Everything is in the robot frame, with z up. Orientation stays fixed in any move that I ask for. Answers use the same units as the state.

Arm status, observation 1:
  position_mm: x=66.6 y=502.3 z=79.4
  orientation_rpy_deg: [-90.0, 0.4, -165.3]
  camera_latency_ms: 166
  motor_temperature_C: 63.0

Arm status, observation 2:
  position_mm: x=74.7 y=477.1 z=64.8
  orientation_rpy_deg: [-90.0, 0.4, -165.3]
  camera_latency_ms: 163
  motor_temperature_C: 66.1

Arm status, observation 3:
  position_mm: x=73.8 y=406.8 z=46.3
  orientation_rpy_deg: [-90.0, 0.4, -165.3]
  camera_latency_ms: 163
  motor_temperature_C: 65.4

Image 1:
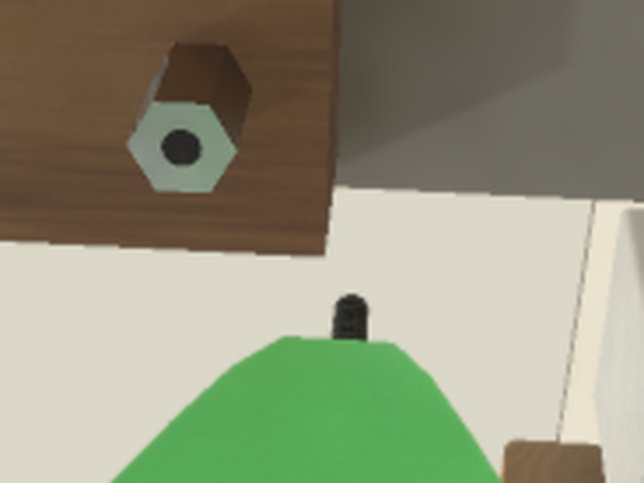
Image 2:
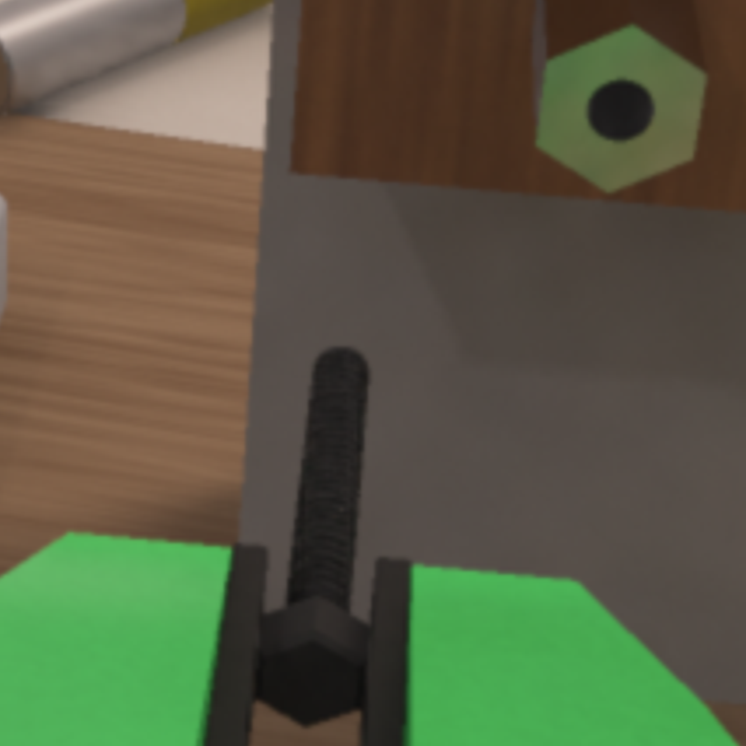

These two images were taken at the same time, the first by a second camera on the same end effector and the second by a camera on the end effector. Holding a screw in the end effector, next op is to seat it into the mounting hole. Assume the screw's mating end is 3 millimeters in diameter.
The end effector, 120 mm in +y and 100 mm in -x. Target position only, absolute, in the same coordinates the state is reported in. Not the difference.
x=-26.2 y=526.8 z=46.3
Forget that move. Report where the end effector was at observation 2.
x=74.7 y=477.1 z=64.8
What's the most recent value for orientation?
[-90.0, 0.4, -165.3]
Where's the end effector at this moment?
x=73.8 y=406.8 z=46.3
